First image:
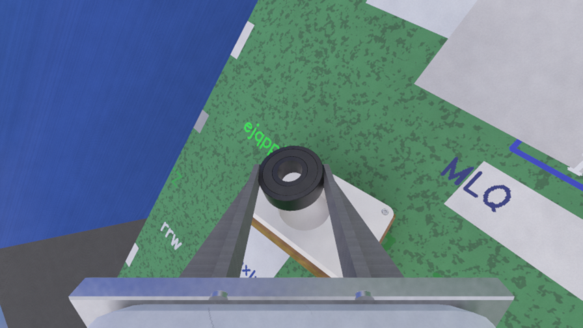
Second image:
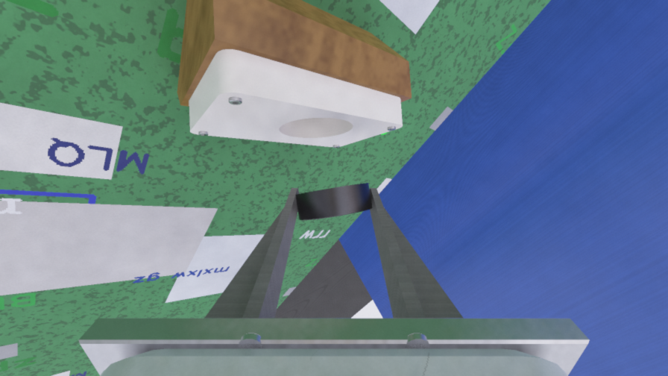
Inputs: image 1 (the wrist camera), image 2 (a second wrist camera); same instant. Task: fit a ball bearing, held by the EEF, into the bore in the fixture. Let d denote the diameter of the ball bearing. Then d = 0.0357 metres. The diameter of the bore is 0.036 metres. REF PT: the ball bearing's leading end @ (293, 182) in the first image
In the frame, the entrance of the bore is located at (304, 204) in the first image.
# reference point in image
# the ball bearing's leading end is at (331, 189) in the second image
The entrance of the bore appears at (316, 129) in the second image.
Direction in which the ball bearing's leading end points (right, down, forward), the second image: [-0.16, -0.99, 0.03]
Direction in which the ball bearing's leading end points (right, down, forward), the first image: [0.16, 0.58, 0.80]
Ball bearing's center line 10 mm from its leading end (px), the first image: (290, 172)
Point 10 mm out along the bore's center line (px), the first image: (303, 198)
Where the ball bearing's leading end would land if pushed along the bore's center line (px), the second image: (328, 128)
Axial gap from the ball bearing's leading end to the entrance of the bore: 29.8 mm
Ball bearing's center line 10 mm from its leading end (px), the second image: (335, 209)
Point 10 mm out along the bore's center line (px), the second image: (317, 149)
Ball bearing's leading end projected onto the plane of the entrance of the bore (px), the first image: (295, 204)
